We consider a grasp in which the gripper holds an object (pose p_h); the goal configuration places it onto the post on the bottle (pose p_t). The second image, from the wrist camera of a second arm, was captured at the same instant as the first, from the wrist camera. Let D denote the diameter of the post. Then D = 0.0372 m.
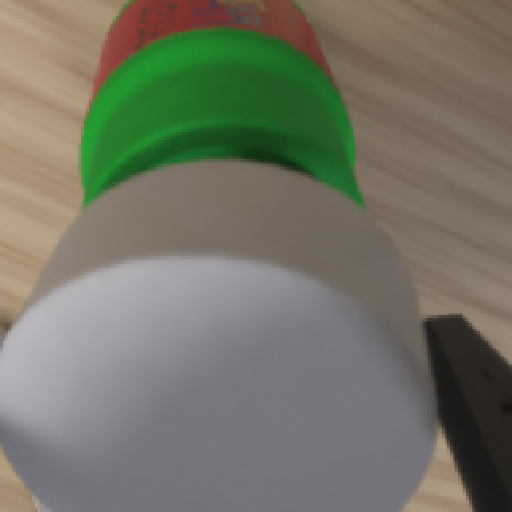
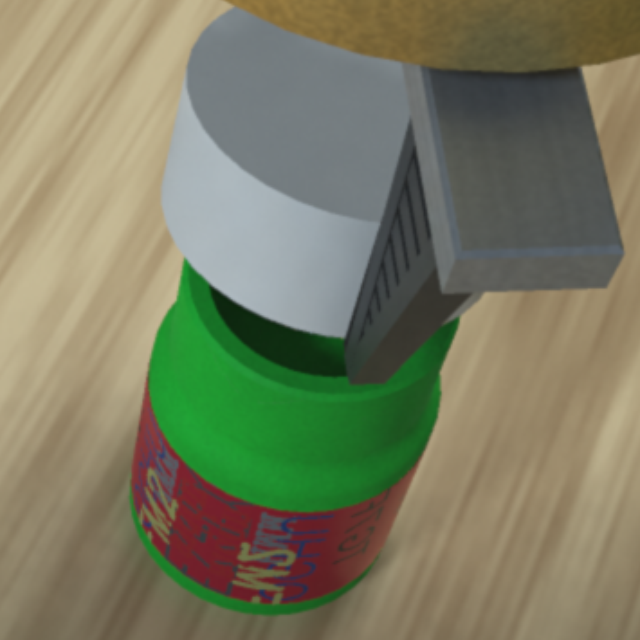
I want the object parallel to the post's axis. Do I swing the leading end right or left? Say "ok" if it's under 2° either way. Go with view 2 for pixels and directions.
ok
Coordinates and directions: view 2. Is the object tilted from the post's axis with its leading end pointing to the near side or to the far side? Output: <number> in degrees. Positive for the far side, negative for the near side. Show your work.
If it were straight, the object would be seen about 41° from end-on
It's seen about 50° from end-on
Its rear end leans 50 - 41 = 9° to the far side, so its leading end points to the near side
Final answer: -9
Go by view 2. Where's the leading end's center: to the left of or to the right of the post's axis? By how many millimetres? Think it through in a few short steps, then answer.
Leading end at (330, 216), post at (322, 282)
Gap along the axis ≈ 13.3 mm
Pushed straight on, it lands at (311, 281)
Its miss has a component of 10.7 px left
Scale that way ≈ 7.63 px/mm
Offset = 10.7 / 7.63 = 1.4 mm
Final answer: Left, 1.4 mm
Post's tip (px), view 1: (224, 250)
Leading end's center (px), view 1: (226, 329)
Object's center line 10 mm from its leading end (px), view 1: (217, 387)
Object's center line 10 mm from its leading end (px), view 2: (349, 154)
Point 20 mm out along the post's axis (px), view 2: (352, 181)
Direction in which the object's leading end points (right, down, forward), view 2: [-0.11, 0.63, 0.77]
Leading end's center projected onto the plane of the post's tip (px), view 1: (222, 260)
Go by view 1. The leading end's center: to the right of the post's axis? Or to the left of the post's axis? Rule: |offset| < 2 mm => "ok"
ok
